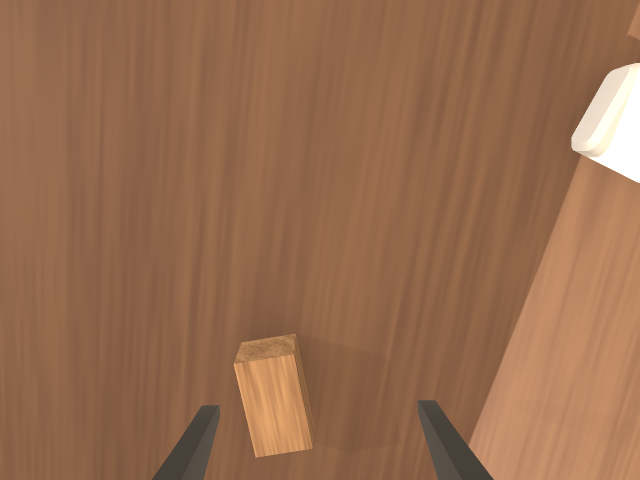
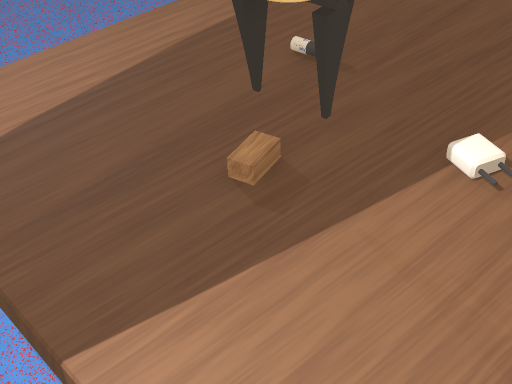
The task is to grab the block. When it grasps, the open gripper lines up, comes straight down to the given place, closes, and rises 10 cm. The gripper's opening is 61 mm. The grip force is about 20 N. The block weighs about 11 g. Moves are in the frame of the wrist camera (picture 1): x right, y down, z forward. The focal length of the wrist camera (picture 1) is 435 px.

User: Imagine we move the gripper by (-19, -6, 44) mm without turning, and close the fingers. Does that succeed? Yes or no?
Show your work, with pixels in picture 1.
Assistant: Open fingertips: (197, 354) and (346, 351)
Their height above the table: 10 mm
Way in: clear.
The fingers overlap it by 8 mm from their tips.
Width at the pads: 23 mm
Once gripped, the pads press on it head-on.
Weight: about 11 g
Center of mass: (276, 394), 20 mm horizontally from the middle of where it's gripped
The pads can hold that.
Answer: Yes
